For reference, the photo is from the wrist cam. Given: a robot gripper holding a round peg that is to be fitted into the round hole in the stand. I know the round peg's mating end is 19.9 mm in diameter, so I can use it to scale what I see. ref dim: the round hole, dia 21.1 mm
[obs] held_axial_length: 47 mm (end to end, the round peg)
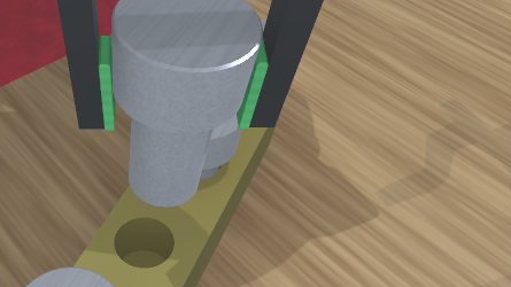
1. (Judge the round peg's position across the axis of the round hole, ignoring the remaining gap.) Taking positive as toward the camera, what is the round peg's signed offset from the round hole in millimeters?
-0.9 mm
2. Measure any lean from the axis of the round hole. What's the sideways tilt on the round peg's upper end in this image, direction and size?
Right, 3°
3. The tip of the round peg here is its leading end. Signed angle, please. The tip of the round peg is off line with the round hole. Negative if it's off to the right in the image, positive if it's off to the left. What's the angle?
3°
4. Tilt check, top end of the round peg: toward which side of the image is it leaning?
Right
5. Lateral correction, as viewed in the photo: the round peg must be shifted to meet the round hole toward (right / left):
Left
